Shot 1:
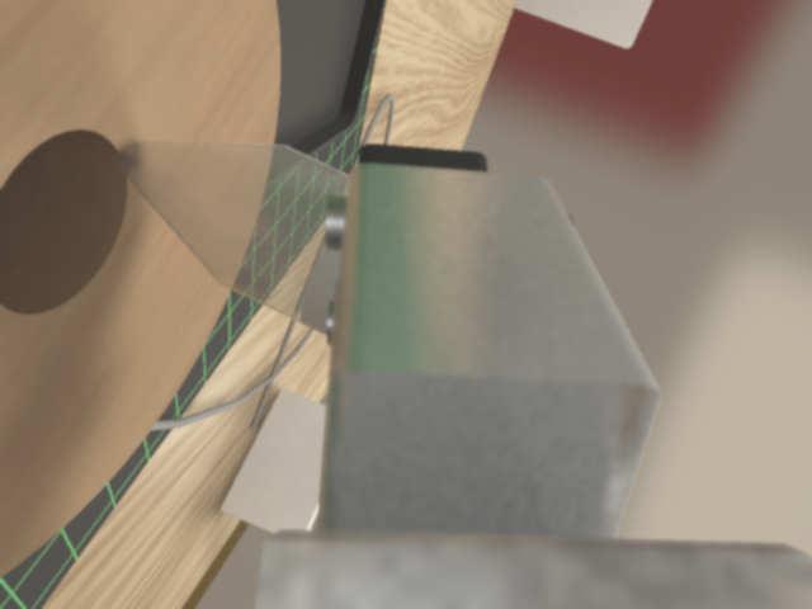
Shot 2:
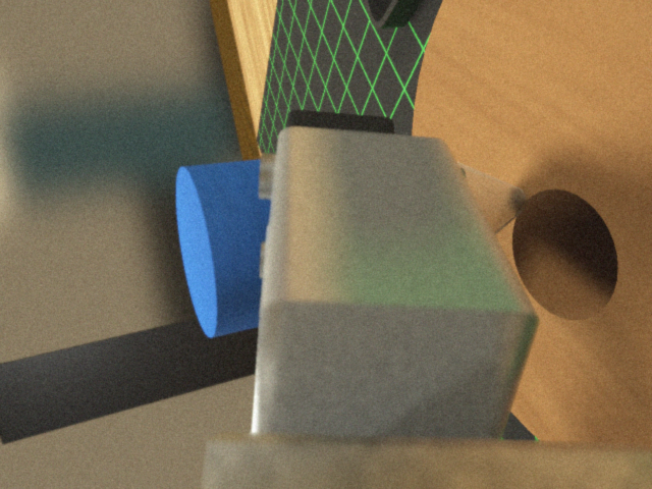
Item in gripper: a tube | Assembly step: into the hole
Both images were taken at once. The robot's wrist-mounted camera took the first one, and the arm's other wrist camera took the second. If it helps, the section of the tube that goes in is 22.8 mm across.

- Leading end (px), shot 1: [133, 157]
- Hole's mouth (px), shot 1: [64, 224]
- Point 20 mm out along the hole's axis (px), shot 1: [197, 279]
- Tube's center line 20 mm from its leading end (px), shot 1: [253, 215]
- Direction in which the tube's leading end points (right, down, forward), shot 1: [-0.90, -0.43, 0.01]
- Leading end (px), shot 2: [516, 200]
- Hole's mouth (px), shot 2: [558, 255]
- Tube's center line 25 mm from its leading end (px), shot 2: [420, 216]
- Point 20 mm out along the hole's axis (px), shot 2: [475, 275]
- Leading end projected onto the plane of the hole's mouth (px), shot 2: [517, 200]
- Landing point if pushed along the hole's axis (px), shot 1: [131, 156]

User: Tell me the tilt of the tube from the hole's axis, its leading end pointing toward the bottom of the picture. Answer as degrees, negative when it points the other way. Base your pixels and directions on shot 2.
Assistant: 1

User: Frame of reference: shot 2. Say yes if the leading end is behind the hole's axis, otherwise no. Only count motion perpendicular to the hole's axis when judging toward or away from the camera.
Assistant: Yes

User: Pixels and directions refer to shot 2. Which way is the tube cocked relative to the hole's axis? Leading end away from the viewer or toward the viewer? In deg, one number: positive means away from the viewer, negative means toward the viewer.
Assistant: 5

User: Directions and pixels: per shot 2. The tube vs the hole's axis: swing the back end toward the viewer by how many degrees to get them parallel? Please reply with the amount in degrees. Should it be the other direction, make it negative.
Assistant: -5

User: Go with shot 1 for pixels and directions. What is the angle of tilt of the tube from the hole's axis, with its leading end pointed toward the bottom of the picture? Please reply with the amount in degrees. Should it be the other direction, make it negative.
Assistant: -4

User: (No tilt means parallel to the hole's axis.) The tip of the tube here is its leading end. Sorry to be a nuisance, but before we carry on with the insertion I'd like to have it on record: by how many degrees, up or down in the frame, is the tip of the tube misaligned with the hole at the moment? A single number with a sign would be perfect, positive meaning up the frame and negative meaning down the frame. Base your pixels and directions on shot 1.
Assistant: +4°

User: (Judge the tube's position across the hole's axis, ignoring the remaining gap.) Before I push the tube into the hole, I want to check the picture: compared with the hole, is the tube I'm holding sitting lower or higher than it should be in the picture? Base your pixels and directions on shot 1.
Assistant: higher
